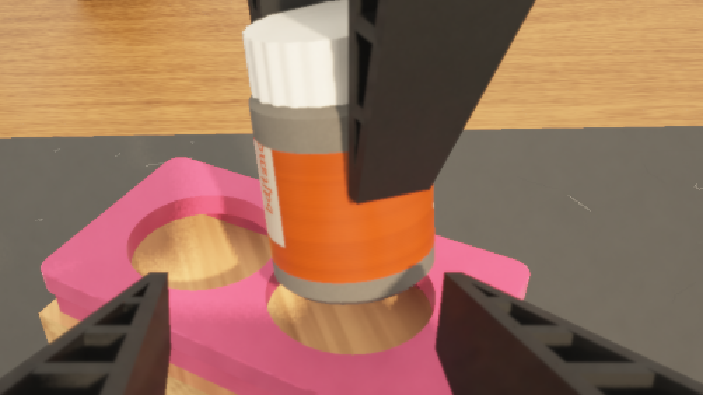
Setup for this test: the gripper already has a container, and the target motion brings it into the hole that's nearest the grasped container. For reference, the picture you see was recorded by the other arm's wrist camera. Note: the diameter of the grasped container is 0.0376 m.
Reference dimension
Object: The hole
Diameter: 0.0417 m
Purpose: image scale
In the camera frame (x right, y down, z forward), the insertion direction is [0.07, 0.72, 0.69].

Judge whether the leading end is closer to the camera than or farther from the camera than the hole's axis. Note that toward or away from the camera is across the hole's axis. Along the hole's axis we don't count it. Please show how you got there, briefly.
Leading end at (353, 267), hole at (349, 293)
Gap along the axis ≈ 9.7 mm
Pushed straight in, it lands at (352, 297)
Its miss has a component of 4.1 px closer to the camera
Scale that way ≈ 2.74 px/mm
Offset = 4.1 / 2.74 = 1.5 mm
Answer: closer
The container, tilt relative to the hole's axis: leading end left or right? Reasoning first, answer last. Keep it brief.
Leading end at (353, 267)
50 mm back along its center line: (334, 53)
If it were straight, that would be at (361, 68)
The difference has a component of 28.6 px left
At about 5.1 px/mm, that's 28.6 / 5.1 = 5.6 mm
Its top leans asin(5.6 / 50) = 6° that way, so its leading end points right
Answer: right
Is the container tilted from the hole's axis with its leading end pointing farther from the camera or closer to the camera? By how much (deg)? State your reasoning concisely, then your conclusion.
If it were straight, the container would be seen about 50° from end-on
It's seen about 61° from end-on
Its top leans 61 - 50 = 11° farther from the camera, so its leading end points closer to the camera
Answer: closer, 11°
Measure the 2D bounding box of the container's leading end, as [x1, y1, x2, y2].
[283, 234, 426, 304]
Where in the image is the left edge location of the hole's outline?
(265, 290)
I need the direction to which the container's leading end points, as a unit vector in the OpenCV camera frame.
[0.16, 0.84, 0.52]
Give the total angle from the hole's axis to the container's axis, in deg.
13°
